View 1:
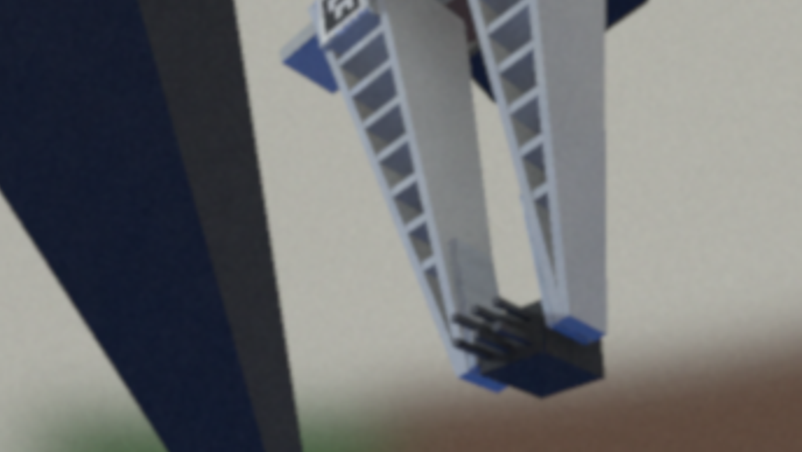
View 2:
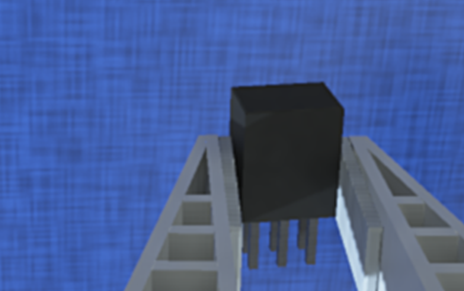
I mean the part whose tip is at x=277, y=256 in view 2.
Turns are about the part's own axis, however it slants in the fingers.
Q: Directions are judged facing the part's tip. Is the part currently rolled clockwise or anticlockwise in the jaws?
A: Clockwise
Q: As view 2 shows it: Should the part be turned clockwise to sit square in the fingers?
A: Yes
